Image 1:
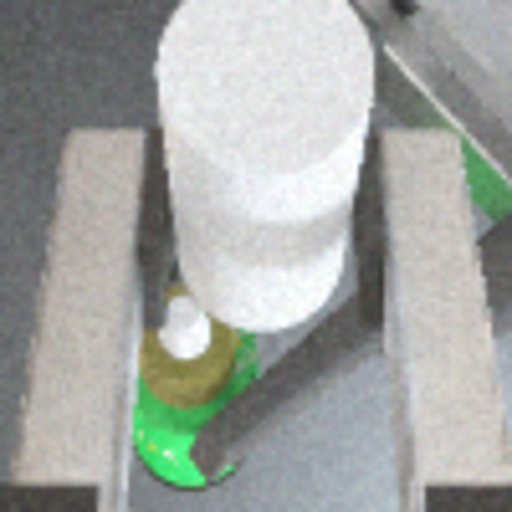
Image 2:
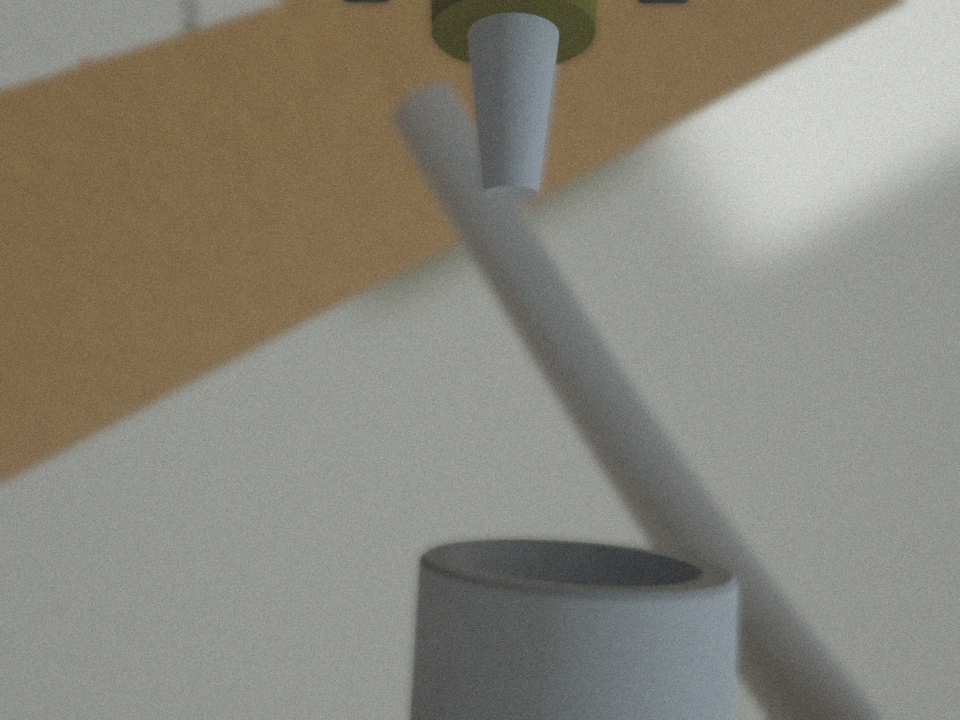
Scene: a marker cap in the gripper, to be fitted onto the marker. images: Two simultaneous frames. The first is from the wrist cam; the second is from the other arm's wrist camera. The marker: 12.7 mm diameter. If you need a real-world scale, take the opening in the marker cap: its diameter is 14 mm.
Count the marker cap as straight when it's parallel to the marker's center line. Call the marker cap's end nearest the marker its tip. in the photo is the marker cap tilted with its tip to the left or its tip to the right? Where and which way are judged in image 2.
right

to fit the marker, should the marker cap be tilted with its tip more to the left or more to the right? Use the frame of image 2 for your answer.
left

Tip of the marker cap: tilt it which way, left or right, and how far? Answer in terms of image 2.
2.1° to the left

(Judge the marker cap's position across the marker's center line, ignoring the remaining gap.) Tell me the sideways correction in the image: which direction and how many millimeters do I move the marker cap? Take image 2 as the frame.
Left, 4.3 mm

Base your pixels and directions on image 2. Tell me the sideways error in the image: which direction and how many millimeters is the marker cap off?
Right, 4.3 mm

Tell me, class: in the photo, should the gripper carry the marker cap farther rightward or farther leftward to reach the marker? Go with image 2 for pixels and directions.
It should carry it farther leftward.

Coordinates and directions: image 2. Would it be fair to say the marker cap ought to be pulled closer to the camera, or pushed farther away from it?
pushed

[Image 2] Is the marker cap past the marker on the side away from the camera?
No

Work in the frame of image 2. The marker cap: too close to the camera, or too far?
Too close
